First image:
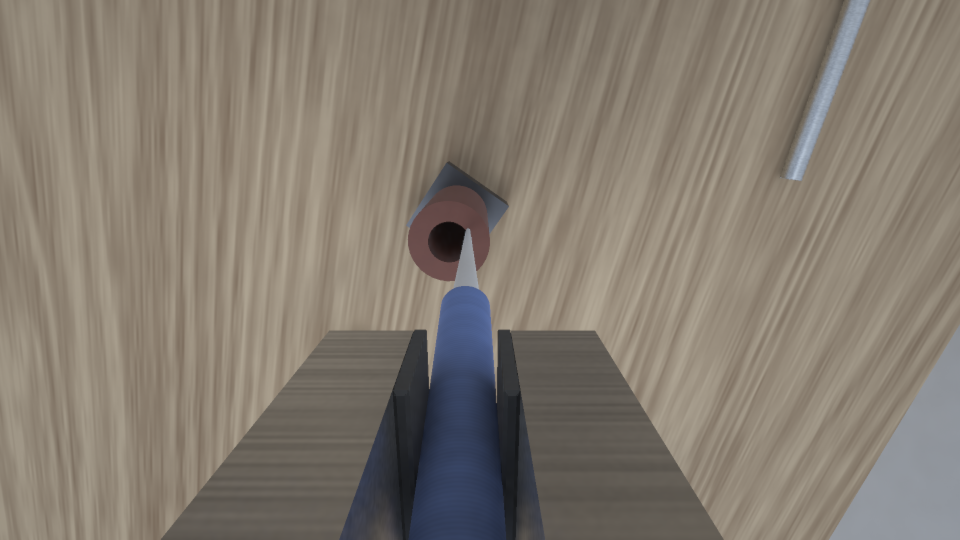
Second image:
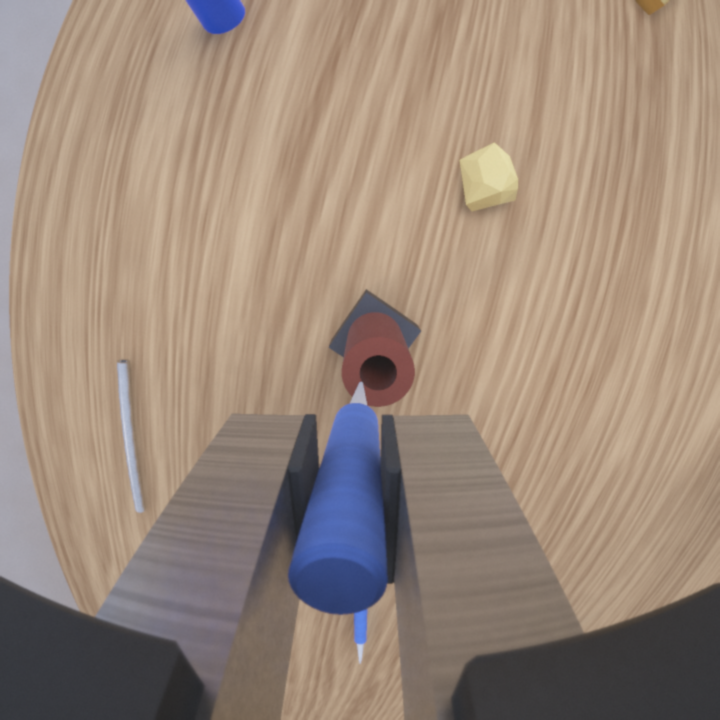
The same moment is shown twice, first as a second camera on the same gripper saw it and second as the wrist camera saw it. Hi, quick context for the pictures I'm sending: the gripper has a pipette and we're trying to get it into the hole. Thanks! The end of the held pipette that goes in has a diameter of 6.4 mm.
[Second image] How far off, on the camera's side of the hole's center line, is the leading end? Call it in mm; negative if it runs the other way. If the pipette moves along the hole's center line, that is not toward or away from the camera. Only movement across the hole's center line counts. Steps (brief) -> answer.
The second image: leading end at (361, 383), hole at (378, 373)
The first image: leading end at (468, 230), hole at (448, 242)
Let g be the gap along the axis, d the offset away from the second image's camera, and s the offset to the right in the second image
s ≈ -6.0 mm
In the second image it looks 3.0 mm out along the axis: 0.33 g + 0.94 d + 0.07 s = 3.0
In the first image it looks -5.1 mm out along the axis: 0.24 g - 0.91 d + 0.34 s = -5.1
Solving: g = 0.4 mm, d = 3.5 mm
Final answer: -3.5

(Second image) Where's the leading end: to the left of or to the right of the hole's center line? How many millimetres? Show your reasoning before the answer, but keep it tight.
Leading end at (361, 383), hole at (378, 373)
Gap along the axis ≈ 0.2 mm
Pushed straight in, it lands at (361, 383)
Its miss has a component of 17.7 px to the left
Scale that way ≈ 2.95 px/mm
Offset = 17.7 / 2.95 = 6.0 mm
Final answer: 6.0 mm left

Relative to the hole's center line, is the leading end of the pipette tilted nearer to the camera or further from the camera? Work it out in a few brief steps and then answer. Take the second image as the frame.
Leading end at (361, 383)
50 mm back along its center line: (355, 431)
If it were straight, that would be at (358, 462)
The difference has a component of 30.3 px nearer to the camera
At about 3.98 px/mm, that's 30.3 / 3.98 = 7.6 mm
Its back end leans asin(7.6 / 50) = 9° that way, so its leading end points further from the camera
Final answer: Further

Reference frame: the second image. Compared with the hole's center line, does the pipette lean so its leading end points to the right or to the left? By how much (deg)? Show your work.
Leading end at (361, 383)
50 mm back along its center line: (355, 431)
If it were straight, that would be at (358, 462)
The difference has a component of 2.0 px to the left
At about 4.62 px/mm, that's 2.0 / 4.62 = 0.4 mm
Its back end leans asin(0.4 / 50) = 0° that way
Final answer: 0 degrees
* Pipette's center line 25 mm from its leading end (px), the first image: (466, 265)
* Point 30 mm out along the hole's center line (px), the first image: (439, 271)
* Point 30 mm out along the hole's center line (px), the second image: (382, 409)
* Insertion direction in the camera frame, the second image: [0.00, -0.29, 0.96]
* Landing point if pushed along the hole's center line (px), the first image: (468, 230)
